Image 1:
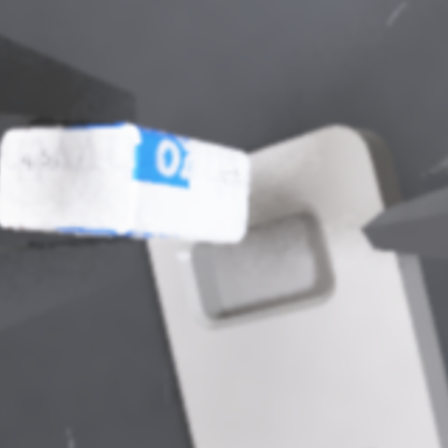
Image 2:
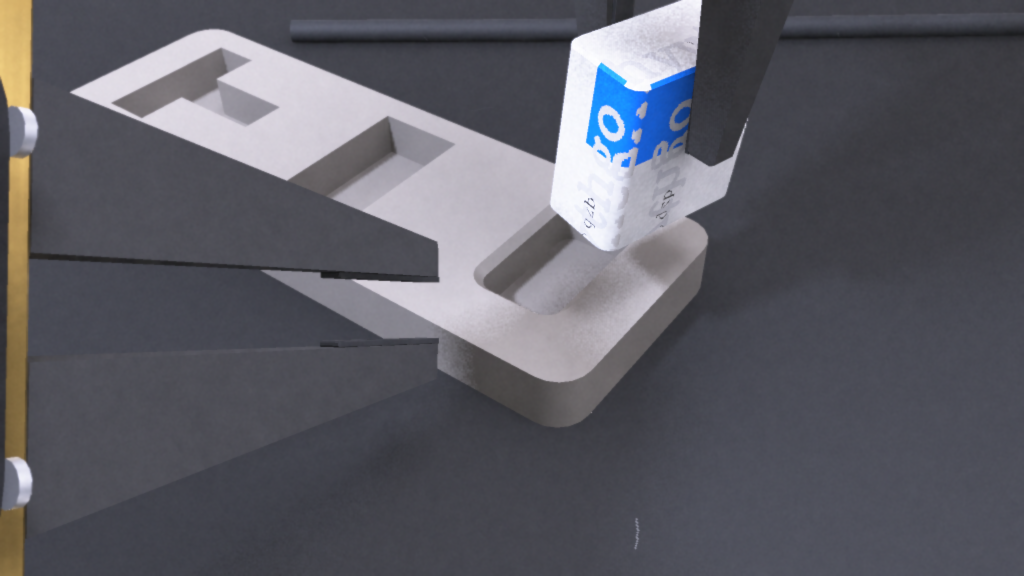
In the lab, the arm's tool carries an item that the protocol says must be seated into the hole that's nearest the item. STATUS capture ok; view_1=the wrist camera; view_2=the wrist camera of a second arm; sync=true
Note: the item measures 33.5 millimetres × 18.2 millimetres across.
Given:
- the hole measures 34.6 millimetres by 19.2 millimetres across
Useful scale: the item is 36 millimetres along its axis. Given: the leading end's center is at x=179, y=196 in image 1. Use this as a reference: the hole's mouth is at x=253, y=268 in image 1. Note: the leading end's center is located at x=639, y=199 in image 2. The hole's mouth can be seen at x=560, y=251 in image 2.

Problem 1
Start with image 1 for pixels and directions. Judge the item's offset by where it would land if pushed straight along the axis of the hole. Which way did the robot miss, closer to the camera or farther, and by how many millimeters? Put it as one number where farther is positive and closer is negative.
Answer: +4.1 mm
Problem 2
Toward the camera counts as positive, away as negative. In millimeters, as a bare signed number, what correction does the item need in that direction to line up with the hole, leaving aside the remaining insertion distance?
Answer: 4.1
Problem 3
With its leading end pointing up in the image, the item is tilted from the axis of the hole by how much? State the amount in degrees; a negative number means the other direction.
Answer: -5
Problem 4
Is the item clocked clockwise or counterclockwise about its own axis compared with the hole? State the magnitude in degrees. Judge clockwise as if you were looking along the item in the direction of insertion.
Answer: Clockwise, 16°
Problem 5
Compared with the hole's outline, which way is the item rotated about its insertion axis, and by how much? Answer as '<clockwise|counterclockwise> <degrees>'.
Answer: clockwise 16
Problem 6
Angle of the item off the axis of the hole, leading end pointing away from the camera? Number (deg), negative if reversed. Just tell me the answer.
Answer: -1
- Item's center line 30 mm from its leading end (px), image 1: x=82, y=181
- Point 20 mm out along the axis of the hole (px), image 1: x=204, y=275
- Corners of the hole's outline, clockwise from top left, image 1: x=182, y=245, x=310, y=207, x=331, y=293, x=200, y=324
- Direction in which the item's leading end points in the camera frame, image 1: [0.56, 0.11, 0.82]
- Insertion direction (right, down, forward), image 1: [0.54, 0.02, 0.84]
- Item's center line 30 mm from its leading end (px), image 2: x=668, y=65
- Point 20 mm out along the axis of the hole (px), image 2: x=562, y=175
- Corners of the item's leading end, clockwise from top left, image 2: x=548, y=204, x=668, y=150, x=727, y=194, x=605, y=254
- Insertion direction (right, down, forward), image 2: [0.00, 0.75, 0.67]
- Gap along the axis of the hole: 20.8 mm
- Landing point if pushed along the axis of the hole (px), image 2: x=630, y=279
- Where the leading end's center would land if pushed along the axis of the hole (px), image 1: x=231, y=195
